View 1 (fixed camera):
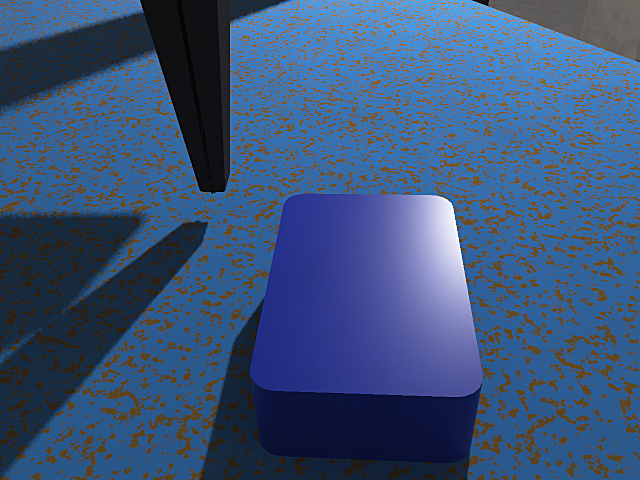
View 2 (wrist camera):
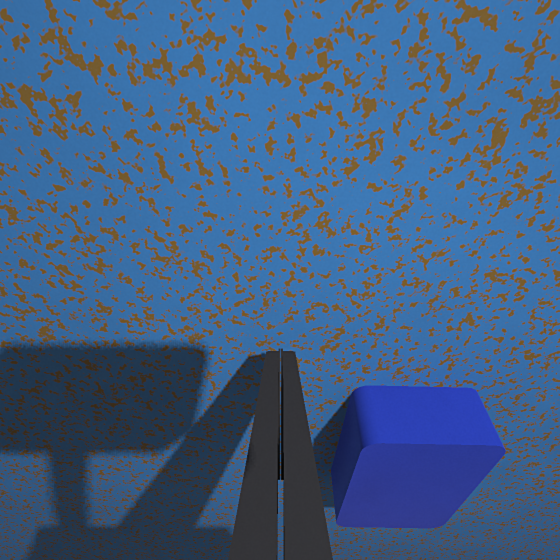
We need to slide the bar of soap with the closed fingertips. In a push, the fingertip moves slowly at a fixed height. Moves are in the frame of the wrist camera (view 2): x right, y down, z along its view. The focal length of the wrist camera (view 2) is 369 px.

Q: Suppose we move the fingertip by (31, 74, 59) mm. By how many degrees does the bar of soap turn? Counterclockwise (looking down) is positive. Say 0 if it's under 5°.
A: 10

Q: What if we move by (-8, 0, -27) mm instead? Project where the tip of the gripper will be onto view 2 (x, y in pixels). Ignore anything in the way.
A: (250, 381)

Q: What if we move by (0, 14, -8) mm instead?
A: (282, 406)

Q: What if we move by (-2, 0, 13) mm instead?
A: (275, 353)
